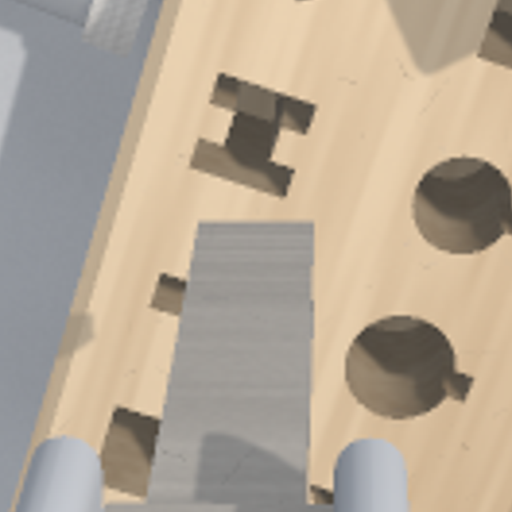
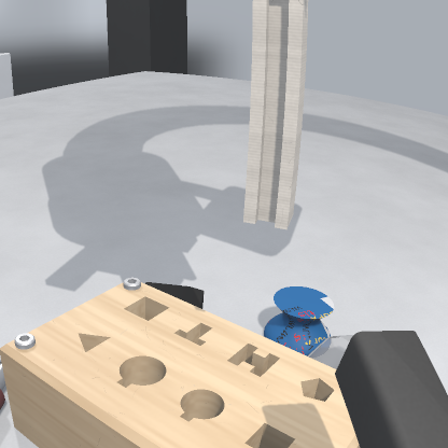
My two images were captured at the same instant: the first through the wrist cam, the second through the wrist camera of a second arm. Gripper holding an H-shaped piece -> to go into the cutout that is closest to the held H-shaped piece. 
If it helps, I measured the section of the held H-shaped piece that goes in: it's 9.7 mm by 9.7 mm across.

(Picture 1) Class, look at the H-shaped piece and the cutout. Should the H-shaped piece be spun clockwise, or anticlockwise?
clockwise

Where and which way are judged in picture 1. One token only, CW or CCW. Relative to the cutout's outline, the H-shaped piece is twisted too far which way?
CCW

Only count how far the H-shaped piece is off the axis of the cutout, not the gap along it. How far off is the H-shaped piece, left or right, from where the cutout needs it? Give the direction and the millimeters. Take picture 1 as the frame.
2 mm right
